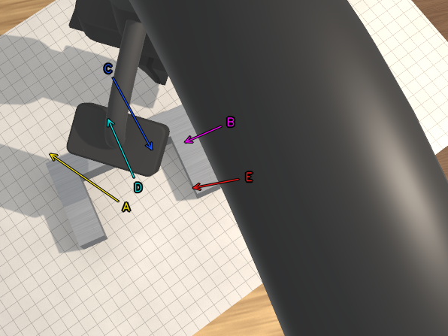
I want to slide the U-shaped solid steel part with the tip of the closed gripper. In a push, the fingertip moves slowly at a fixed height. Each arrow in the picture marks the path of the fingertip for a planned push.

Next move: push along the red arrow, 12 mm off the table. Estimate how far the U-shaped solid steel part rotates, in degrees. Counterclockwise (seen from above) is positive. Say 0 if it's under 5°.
-8
